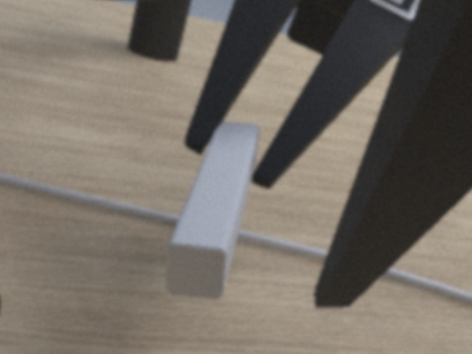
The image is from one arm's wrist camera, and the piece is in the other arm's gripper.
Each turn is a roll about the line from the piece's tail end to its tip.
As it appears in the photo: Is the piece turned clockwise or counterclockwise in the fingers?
counterclockwise
